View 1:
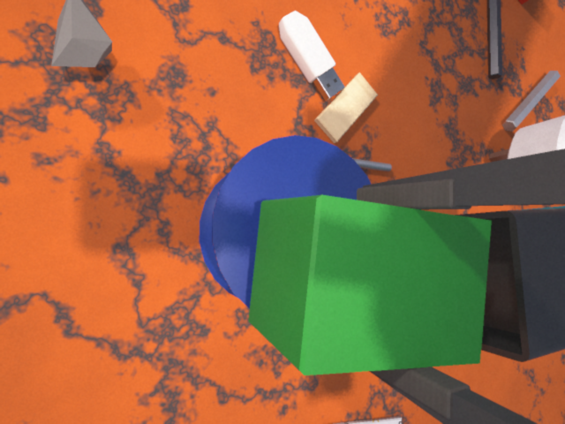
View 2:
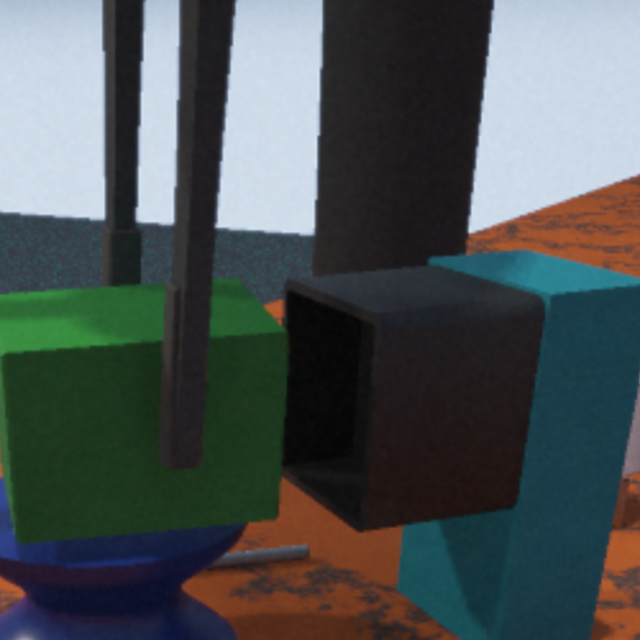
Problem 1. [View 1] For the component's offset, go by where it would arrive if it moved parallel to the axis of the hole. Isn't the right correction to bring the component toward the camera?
No

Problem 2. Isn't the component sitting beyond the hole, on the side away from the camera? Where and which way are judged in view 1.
No

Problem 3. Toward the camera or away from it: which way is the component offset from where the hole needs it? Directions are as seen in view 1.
Toward

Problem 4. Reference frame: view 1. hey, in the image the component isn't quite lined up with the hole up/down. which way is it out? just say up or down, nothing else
up

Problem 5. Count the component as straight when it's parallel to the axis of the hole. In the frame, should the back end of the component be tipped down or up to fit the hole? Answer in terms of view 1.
down

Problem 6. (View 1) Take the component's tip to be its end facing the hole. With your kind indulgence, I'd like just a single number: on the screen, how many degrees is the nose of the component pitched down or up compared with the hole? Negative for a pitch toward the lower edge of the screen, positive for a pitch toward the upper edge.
-8.3°

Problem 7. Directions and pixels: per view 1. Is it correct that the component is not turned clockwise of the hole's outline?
No
